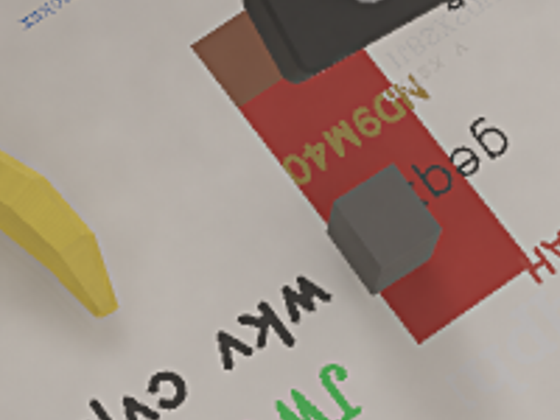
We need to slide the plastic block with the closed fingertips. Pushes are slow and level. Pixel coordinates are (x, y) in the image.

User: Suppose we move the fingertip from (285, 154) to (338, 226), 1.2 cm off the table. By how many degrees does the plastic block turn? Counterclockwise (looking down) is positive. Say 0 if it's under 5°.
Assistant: 8
